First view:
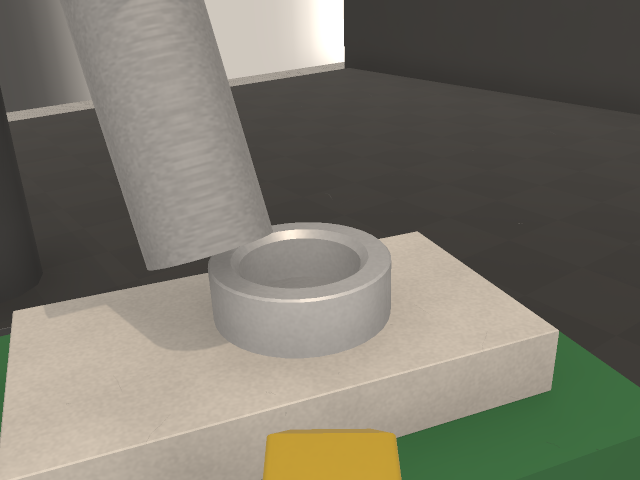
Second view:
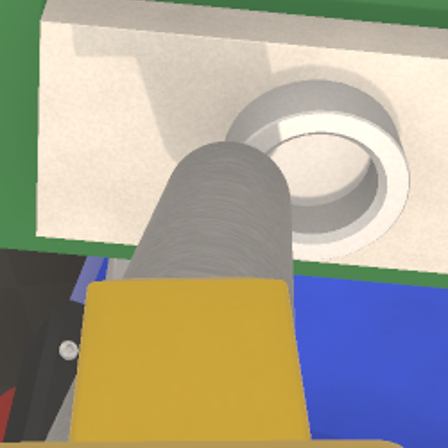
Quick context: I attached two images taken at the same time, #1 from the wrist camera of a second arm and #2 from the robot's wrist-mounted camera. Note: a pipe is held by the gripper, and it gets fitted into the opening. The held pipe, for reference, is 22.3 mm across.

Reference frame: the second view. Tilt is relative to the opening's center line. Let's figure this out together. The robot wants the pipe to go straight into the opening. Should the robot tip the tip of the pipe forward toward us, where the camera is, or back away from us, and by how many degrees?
Forward toward us, 21 degrees.

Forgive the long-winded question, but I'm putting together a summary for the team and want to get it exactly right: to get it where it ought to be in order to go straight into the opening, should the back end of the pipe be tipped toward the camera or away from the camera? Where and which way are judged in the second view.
Away

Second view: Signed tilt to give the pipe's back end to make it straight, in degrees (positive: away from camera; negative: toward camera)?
+21°

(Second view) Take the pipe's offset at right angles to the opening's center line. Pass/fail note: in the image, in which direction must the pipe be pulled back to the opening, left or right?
Right

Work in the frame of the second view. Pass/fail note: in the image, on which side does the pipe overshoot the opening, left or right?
Left

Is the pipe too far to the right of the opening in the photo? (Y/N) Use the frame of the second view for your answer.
N

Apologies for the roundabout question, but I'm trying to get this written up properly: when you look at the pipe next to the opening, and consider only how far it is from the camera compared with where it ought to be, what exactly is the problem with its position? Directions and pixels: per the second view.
It's too close to the camera

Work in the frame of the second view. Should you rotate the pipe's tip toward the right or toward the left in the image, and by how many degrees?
Toward the left, 2°

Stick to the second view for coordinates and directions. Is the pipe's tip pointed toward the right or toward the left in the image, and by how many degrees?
Toward the right, 2°
